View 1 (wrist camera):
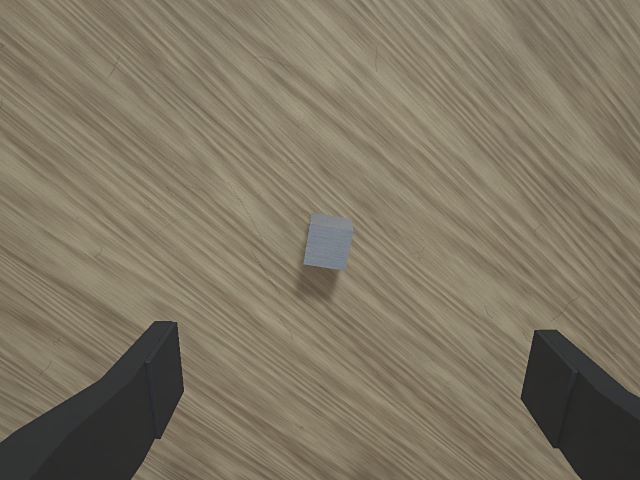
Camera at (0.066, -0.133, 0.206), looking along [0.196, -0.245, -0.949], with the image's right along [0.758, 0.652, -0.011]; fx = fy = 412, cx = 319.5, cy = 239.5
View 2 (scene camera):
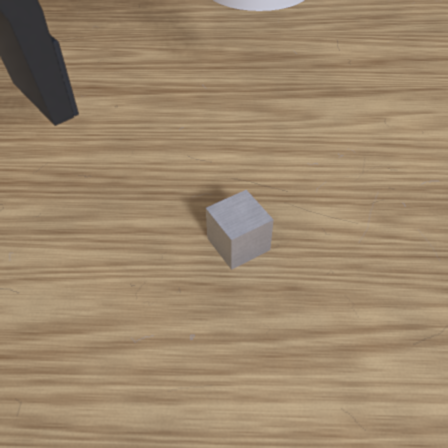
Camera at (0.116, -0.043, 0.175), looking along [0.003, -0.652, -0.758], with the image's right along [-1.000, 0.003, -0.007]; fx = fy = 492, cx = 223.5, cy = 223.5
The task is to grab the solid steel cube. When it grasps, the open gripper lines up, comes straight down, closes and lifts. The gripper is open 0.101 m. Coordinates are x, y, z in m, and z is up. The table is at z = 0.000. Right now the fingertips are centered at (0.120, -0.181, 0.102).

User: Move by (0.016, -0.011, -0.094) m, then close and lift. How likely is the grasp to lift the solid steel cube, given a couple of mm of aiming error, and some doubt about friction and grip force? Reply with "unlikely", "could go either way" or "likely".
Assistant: unlikely

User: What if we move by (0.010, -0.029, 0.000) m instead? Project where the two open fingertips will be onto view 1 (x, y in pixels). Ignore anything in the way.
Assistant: (154, 435) and (475, 443)

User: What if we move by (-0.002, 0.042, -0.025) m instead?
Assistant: (276, 225) and (587, 232)
